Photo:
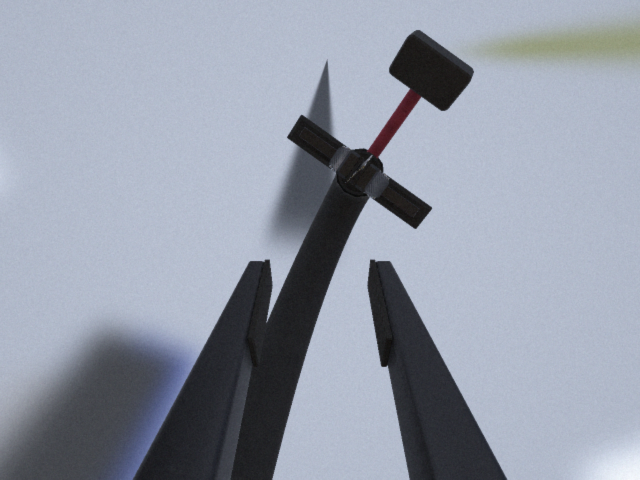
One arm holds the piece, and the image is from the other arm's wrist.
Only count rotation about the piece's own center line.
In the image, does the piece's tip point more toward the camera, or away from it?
toward

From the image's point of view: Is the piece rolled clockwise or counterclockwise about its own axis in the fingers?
clockwise
